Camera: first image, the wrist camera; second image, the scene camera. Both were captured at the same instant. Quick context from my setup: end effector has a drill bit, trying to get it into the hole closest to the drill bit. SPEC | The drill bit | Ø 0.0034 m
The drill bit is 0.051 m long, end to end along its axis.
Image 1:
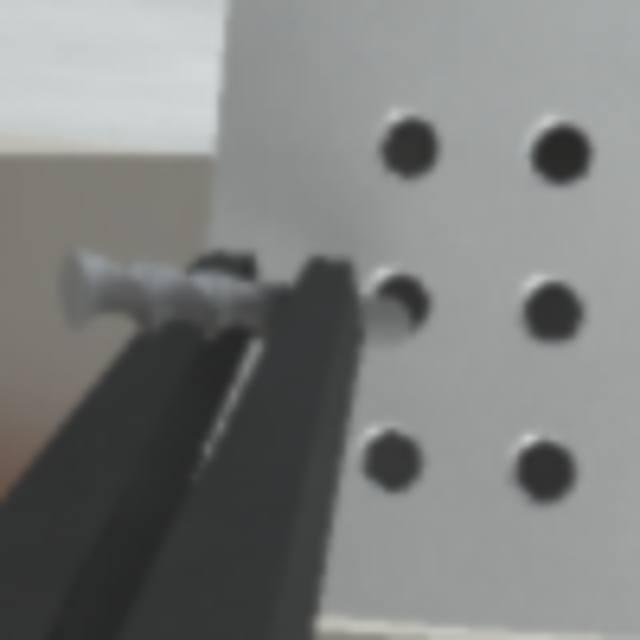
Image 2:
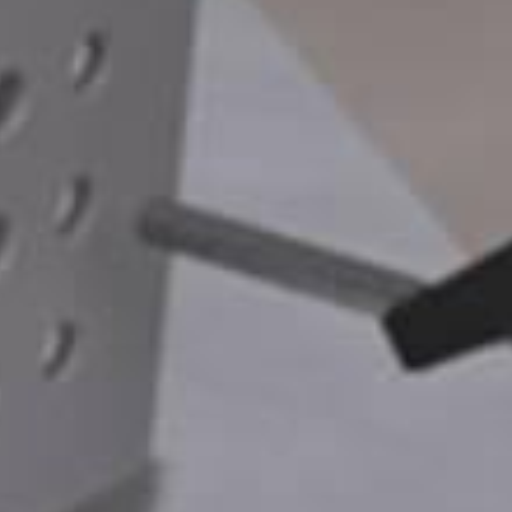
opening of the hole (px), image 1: [396, 303]
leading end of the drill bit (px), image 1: [387, 324]
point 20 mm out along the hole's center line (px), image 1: [308, 291]
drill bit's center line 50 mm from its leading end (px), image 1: [86, 293]
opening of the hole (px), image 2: [77, 209]
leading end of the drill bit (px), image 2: [146, 217]
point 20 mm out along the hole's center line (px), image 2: [330, 290]
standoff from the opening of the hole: 6 mm
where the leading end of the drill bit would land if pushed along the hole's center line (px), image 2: [70, 193]
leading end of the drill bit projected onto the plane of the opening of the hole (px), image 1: [411, 326]
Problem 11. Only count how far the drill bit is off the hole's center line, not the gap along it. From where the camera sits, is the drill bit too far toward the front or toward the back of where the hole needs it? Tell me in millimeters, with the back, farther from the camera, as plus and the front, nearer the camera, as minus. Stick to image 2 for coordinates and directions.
-2 mm
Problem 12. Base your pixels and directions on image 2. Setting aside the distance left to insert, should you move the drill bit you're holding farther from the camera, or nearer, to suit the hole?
Farther
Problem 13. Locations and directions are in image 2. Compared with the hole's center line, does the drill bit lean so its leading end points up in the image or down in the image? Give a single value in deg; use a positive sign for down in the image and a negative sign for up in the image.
0.0
